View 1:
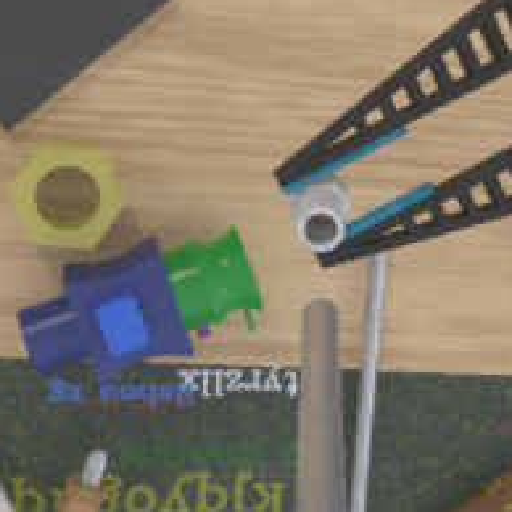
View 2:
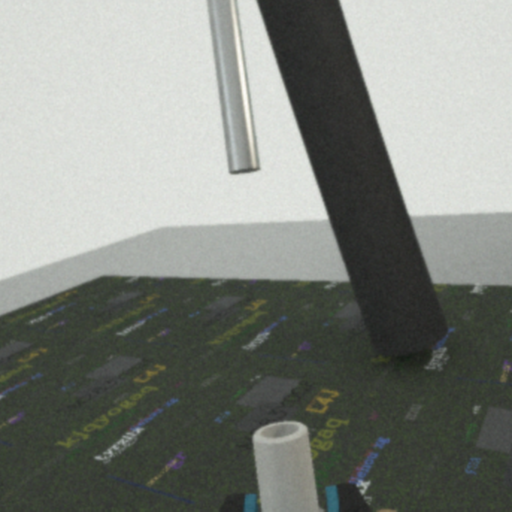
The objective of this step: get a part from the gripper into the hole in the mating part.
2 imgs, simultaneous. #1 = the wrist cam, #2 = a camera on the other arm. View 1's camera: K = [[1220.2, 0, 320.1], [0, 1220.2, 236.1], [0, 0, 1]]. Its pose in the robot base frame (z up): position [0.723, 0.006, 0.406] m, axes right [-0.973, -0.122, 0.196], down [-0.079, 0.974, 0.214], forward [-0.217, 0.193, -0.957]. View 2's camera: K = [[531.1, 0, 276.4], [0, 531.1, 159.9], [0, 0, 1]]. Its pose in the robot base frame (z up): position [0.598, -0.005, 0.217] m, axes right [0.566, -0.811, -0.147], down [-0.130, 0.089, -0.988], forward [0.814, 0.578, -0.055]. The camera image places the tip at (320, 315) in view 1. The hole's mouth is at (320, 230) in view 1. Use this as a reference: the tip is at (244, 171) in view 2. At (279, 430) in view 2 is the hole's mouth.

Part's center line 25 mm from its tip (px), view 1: (320, 377)
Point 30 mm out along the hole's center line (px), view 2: (256, 259)
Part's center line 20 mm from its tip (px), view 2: (231, 72)
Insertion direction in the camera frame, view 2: [0.14, 0.98, -0.17]
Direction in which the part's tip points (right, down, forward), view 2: [0.14, 0.98, -0.17]
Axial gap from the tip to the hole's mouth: 46.9 mm
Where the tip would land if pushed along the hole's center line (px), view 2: (279, 430)
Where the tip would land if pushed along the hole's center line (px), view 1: (320, 229)

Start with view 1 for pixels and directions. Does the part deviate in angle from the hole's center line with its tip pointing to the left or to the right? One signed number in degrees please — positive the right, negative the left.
0

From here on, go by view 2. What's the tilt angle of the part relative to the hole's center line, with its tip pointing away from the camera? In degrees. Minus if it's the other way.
0
